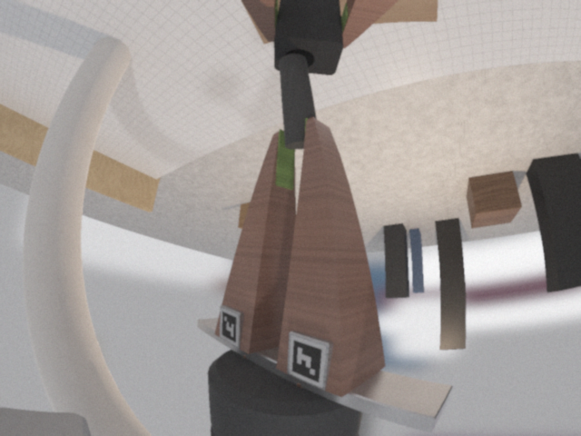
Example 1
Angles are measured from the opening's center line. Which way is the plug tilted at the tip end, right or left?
Left
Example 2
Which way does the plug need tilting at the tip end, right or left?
Right
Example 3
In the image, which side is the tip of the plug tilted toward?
Left
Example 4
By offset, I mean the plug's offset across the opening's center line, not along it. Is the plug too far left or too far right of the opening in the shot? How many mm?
Left, 3.2 mm
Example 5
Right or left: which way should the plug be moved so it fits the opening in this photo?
right
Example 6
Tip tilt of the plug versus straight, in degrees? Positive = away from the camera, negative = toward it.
-10°
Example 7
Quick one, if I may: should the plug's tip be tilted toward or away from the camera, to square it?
Away
